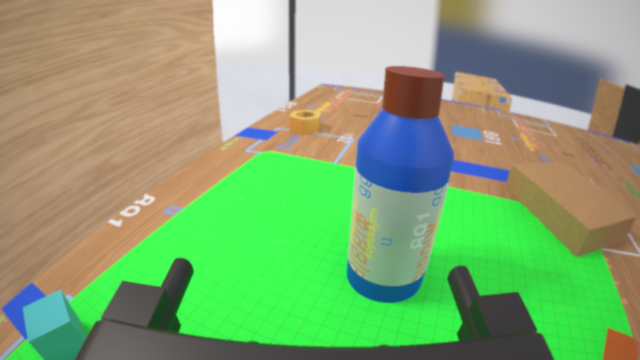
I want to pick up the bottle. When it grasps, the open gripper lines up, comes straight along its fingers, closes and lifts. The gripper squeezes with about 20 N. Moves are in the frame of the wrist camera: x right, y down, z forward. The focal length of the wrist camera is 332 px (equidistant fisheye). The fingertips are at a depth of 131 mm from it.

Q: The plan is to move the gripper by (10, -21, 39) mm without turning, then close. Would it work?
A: No
